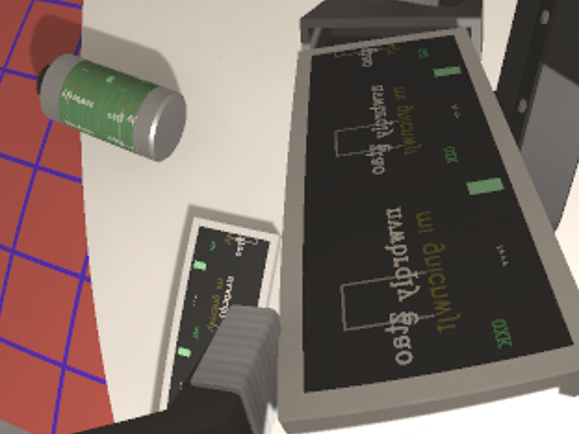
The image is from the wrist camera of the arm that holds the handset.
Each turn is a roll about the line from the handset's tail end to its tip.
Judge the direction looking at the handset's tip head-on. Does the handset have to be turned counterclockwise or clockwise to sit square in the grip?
counterclockwise

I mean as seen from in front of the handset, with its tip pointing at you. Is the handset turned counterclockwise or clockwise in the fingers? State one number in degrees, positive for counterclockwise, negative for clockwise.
-3

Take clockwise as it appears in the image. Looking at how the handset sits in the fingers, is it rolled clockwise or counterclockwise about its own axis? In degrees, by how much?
counterclockwise, 3°
